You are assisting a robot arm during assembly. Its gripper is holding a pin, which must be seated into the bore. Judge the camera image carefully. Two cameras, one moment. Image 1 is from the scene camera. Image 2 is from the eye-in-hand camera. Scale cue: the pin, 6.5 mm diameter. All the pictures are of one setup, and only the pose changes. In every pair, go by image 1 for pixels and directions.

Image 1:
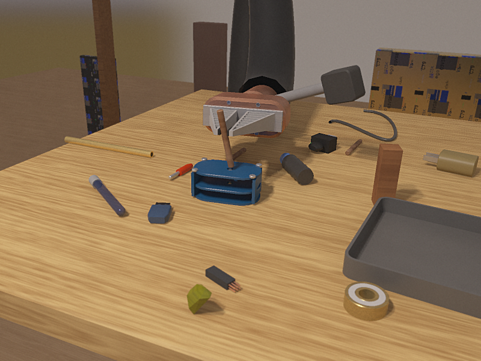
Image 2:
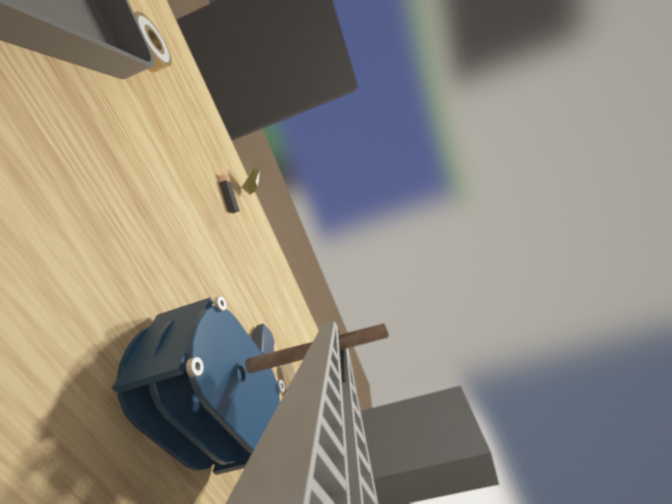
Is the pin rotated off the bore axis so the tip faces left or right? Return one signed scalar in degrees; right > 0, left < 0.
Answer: +11.4
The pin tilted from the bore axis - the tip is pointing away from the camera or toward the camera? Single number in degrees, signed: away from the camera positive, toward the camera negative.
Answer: +4.8
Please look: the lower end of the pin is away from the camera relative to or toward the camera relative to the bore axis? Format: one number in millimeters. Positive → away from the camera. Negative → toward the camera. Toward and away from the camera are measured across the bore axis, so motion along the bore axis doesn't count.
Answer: -2.0
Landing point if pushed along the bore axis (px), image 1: (231, 169)

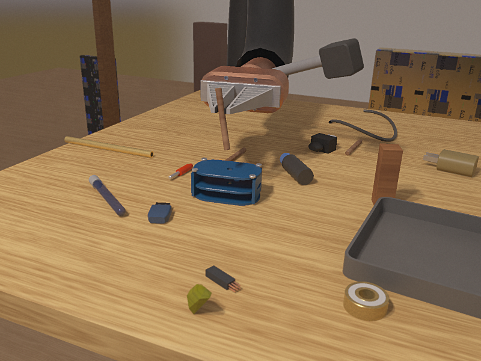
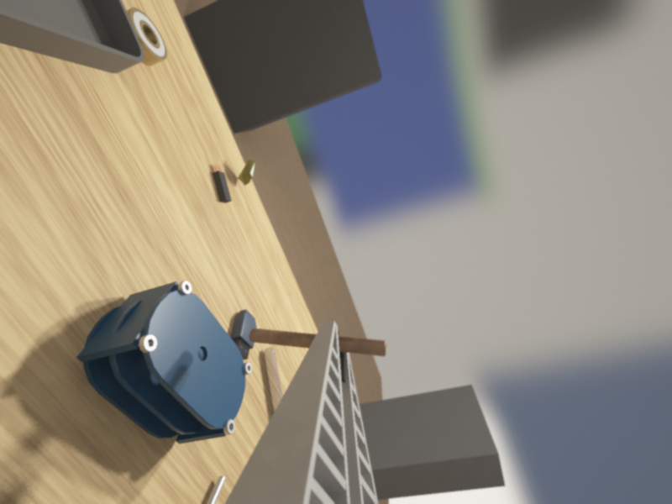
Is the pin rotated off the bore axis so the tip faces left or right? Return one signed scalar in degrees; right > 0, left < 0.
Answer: +9.1
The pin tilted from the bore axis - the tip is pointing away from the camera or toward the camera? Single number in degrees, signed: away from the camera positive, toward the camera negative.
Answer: -14.3
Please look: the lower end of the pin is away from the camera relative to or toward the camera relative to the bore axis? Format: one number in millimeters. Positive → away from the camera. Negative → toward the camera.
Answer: -5.7
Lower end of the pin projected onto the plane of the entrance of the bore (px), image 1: (226, 170)

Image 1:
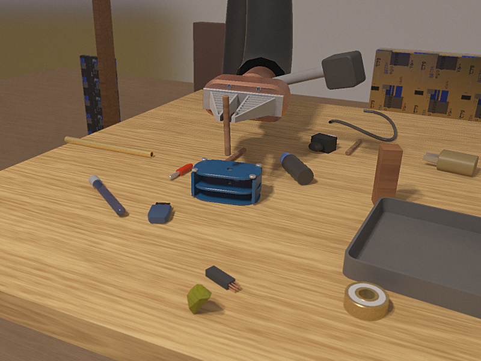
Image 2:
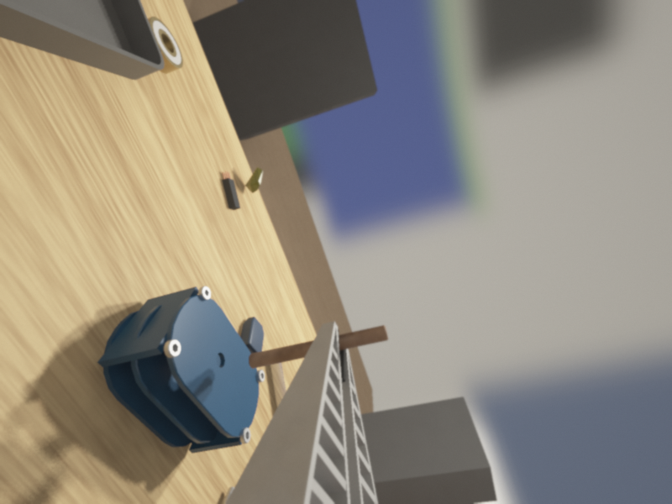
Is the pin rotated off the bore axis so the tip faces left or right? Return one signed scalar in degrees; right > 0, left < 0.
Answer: +2.8
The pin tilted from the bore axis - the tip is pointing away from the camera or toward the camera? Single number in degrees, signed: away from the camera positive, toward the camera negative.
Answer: +1.4
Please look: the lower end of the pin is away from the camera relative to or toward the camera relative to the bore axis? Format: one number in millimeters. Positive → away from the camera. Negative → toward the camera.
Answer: +2.4
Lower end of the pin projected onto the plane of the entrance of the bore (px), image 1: (227, 167)

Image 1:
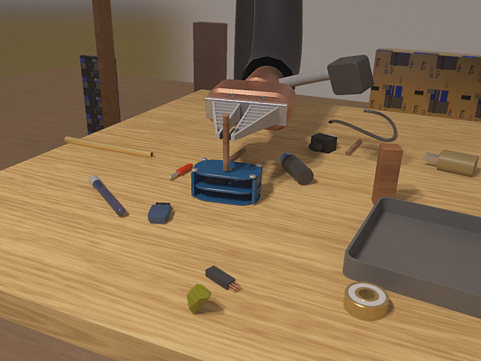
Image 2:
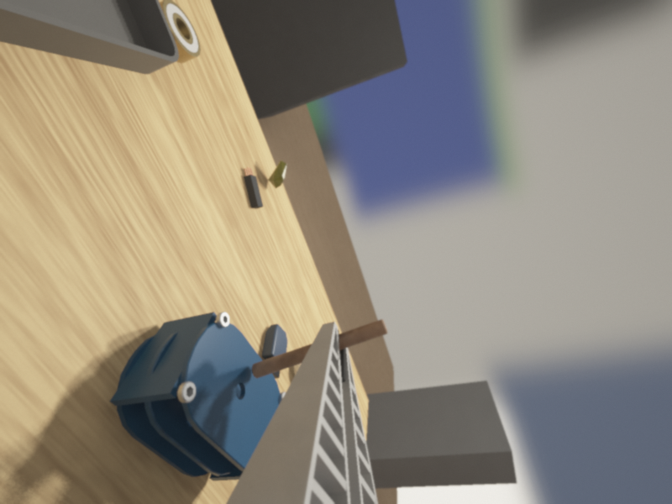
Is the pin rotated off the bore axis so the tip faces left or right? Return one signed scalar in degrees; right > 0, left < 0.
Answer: +0.8
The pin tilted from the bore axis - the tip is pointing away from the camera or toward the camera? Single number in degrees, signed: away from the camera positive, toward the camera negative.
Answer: +10.8
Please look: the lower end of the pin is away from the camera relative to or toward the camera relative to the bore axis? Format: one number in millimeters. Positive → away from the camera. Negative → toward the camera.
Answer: -9.3
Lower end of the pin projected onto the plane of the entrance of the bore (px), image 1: (226, 172)

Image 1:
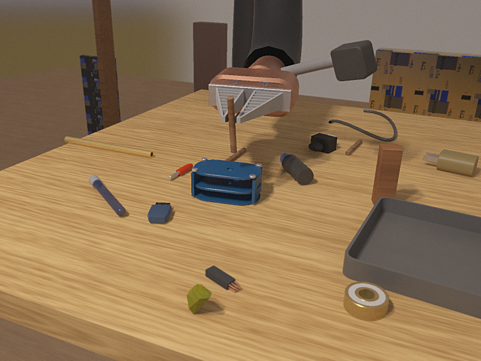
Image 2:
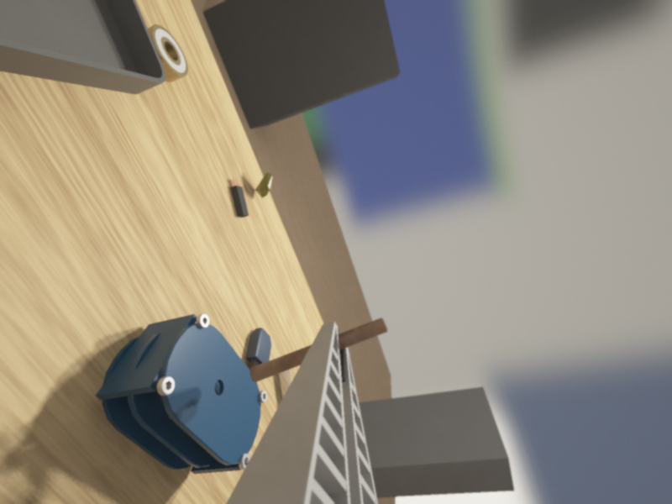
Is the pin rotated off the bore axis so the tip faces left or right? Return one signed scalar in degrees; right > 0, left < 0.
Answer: +4.2
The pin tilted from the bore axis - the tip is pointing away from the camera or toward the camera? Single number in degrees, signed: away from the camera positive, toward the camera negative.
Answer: +14.3
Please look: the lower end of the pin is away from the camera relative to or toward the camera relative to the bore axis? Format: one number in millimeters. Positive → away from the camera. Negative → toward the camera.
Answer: -1.5
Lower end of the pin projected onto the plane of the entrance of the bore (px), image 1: (233, 169)
